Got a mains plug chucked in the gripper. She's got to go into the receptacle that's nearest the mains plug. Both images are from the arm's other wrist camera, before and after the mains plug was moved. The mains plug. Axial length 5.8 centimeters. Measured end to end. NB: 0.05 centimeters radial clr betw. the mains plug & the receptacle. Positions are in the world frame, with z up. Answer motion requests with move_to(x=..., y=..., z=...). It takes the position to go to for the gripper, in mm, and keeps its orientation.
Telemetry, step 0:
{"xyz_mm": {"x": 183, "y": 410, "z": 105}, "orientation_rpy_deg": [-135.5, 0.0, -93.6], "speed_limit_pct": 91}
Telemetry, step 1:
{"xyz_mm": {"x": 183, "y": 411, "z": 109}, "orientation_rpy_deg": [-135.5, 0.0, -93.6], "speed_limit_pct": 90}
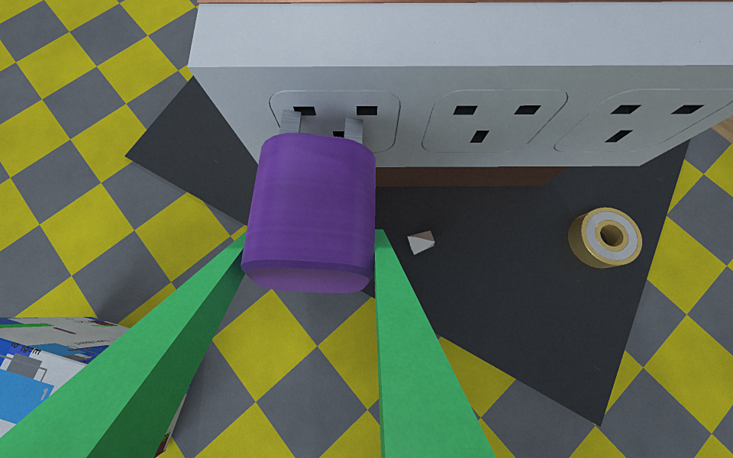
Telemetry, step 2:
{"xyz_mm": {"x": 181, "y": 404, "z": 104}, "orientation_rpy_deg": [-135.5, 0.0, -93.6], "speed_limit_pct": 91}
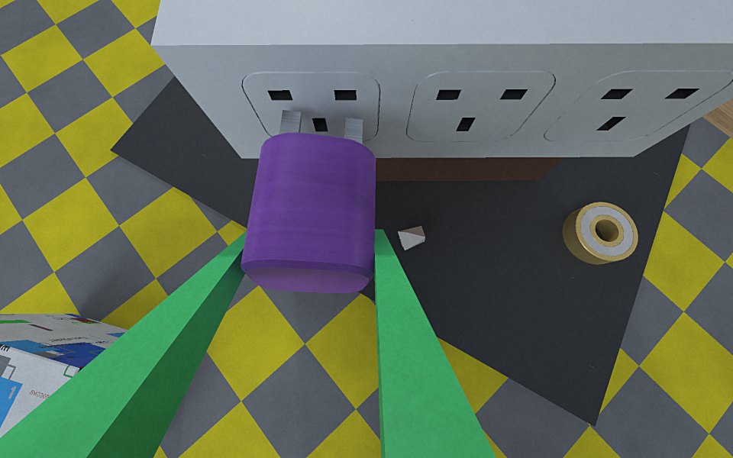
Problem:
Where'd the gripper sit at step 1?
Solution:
{"x": 183, "y": 411, "z": 109}
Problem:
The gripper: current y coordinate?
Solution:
404
